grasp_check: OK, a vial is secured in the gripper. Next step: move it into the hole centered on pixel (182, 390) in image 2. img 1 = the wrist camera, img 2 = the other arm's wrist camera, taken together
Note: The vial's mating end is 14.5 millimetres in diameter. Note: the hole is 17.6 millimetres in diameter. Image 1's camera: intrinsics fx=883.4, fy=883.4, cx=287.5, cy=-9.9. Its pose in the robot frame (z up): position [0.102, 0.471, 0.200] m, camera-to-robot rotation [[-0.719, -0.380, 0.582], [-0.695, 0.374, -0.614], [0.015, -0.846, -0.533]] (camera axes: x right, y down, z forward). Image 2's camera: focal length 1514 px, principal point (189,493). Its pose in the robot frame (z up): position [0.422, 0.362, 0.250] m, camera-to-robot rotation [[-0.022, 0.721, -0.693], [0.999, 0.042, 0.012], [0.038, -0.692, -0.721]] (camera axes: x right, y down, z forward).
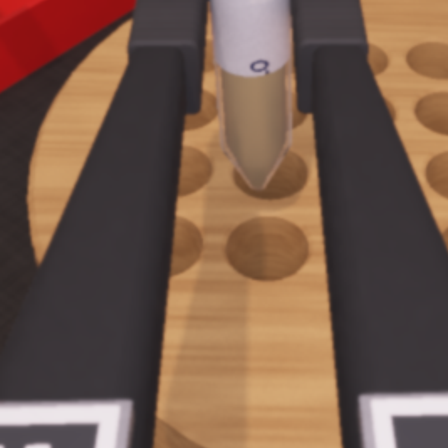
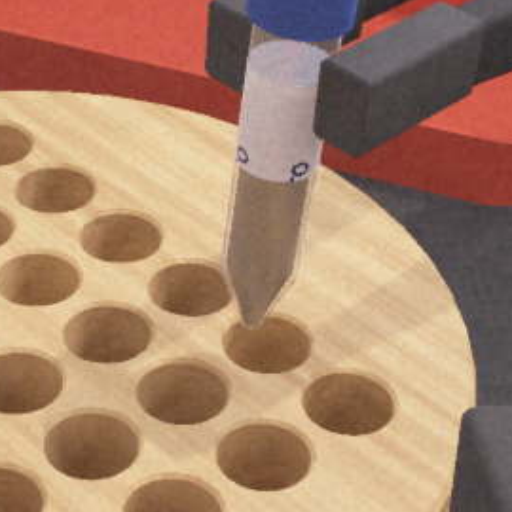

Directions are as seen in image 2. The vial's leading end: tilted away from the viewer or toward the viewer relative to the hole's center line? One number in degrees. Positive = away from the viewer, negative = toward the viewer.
-1

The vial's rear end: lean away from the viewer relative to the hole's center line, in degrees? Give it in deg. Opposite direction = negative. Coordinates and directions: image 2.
1

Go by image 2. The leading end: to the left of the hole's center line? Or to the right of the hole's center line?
Right

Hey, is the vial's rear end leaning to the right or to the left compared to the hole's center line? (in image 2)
Right

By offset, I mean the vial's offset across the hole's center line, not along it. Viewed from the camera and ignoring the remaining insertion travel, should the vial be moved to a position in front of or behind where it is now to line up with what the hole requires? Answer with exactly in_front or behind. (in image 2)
in_front

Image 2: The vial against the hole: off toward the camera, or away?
away
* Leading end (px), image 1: (257,183)
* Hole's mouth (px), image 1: (270,169)
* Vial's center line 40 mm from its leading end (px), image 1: (251,35)
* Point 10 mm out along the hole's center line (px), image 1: (270,137)
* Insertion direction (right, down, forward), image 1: [-0.02, 0.85, 0.53]
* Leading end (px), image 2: (250,323)
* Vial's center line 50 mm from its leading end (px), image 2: (288,87)
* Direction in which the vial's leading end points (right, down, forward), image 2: [-0.10, 0.70, 0.70]
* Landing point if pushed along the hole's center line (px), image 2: (246,363)
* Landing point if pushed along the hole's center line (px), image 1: (258,217)
